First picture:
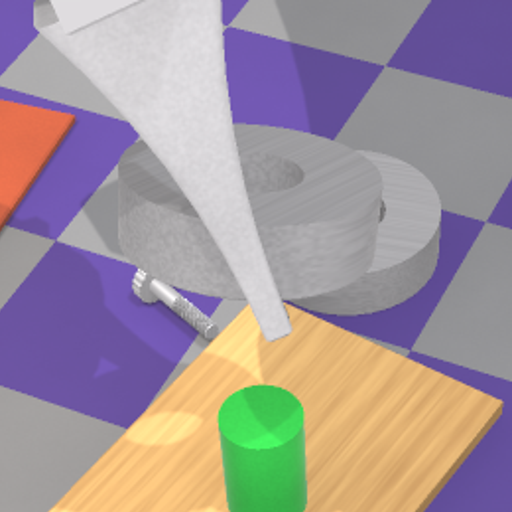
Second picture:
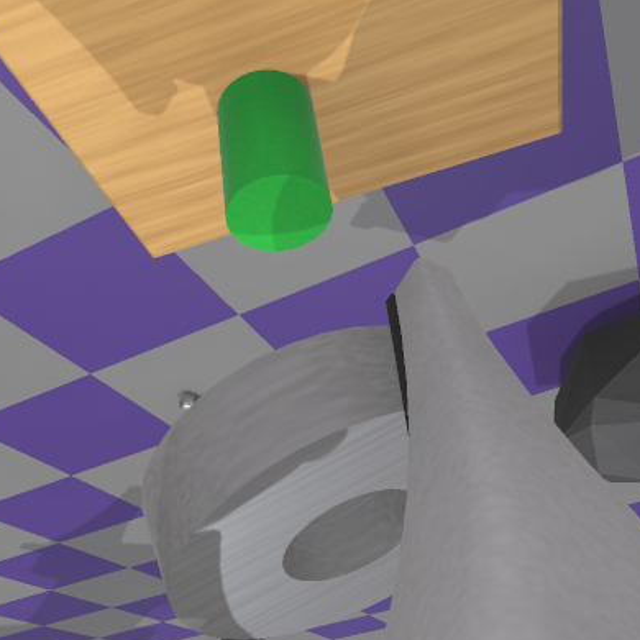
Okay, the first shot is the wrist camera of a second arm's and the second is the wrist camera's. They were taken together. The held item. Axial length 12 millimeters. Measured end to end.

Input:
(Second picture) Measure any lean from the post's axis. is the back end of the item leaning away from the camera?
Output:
no
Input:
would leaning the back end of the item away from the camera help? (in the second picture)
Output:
yes
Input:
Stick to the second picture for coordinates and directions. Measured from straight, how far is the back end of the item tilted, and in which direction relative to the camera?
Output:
9°, toward the camera
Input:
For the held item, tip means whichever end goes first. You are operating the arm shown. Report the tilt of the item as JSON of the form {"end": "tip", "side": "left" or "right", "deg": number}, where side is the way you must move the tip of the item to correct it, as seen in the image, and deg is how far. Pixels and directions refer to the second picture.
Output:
{"end": "tip", "side": "right", "deg": 16}
